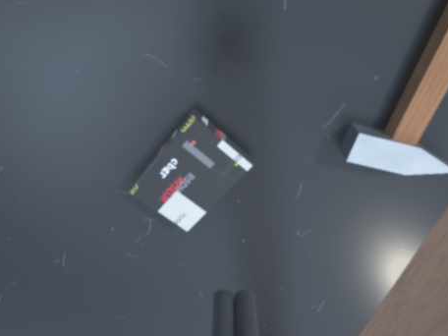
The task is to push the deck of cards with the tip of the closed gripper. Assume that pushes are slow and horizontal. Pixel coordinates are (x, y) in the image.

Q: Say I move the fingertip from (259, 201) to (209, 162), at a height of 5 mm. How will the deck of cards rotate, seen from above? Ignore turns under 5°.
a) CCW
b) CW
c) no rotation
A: a
